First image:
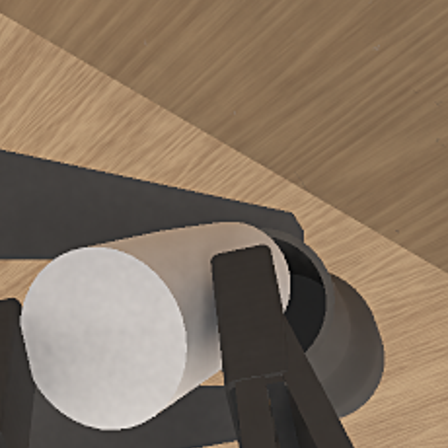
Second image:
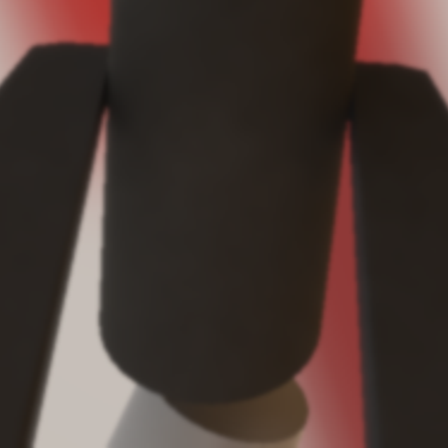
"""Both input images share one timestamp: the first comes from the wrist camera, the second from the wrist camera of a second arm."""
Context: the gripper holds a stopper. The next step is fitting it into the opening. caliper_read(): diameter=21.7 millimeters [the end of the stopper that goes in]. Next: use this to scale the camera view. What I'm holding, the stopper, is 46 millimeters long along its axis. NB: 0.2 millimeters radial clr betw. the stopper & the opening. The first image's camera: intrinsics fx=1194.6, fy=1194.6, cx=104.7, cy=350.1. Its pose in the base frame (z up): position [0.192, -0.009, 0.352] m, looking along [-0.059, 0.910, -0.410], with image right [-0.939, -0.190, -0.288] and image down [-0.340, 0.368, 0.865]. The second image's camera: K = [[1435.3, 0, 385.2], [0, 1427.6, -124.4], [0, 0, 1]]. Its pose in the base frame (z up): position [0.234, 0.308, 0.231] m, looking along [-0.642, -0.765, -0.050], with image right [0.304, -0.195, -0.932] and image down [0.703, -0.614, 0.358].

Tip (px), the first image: (232, 282)
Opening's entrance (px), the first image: (257, 303)
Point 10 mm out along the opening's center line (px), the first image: (248, 296)
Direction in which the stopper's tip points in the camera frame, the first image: [0.45, -0.20, 0.87]
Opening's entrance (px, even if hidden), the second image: (211, 319)
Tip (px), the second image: (229, 385)
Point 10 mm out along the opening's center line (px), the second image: (205, 385)
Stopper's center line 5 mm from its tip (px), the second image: (213, 423)
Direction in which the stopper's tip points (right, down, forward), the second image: [0.37, -0.91, -0.19]
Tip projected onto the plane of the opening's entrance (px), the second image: (233, 341)
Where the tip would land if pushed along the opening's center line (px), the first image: (238, 287)
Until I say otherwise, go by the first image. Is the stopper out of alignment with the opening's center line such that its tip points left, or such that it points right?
Right
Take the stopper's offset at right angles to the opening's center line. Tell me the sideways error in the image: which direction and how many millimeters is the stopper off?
Left, 3.0 mm
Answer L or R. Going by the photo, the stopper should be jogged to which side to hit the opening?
R
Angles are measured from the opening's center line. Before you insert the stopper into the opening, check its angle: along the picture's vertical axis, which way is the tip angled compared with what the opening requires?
Up
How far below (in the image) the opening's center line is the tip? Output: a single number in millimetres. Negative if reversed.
-2.7
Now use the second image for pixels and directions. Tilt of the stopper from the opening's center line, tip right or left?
Right
